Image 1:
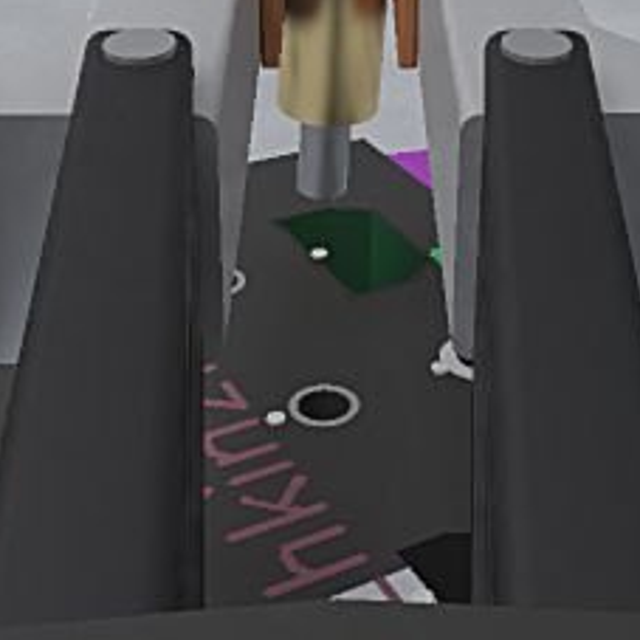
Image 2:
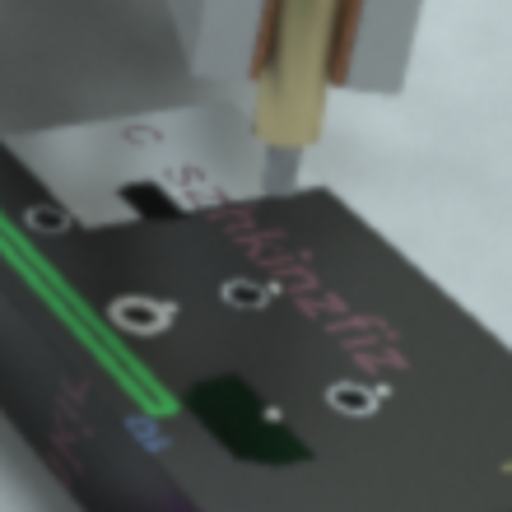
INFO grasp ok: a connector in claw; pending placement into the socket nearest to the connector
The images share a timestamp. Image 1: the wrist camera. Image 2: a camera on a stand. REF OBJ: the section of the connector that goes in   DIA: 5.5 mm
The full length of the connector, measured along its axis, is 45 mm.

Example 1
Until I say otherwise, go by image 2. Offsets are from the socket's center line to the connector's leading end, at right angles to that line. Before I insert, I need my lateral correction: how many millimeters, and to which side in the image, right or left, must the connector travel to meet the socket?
1.4 mm, left
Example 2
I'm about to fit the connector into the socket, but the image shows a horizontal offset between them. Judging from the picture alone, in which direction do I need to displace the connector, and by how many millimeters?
Left, 1.4 mm.
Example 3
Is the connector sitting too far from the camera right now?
No
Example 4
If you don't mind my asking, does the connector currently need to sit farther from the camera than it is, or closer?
farther
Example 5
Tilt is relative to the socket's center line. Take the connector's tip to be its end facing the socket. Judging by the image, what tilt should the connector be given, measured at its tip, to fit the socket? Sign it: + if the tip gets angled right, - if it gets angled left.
-5°
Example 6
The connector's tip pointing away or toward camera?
toward
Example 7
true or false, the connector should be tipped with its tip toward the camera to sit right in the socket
false
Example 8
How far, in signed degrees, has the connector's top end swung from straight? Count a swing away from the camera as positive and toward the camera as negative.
+3°
